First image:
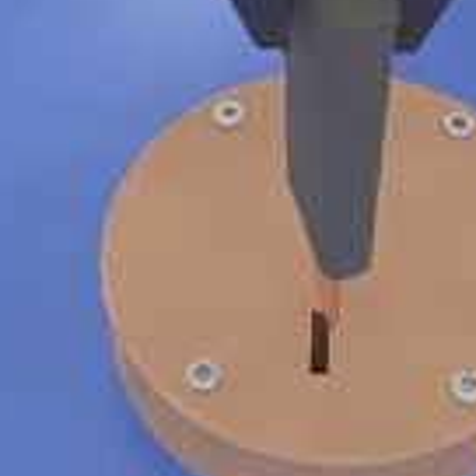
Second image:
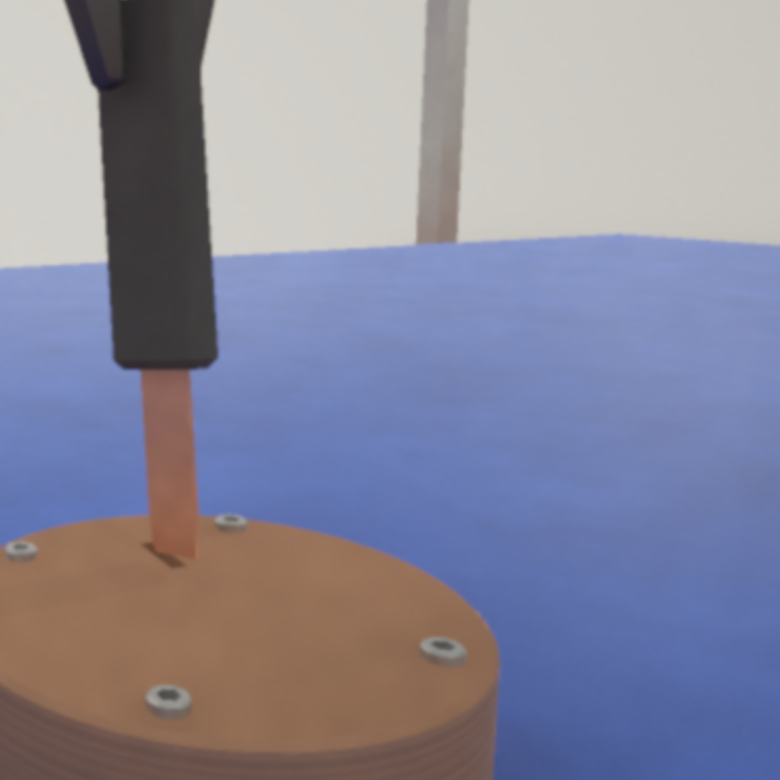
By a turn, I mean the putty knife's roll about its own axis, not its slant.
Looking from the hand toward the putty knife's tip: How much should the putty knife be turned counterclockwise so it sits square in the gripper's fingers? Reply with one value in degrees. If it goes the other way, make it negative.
-20
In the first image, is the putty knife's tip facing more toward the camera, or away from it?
Away
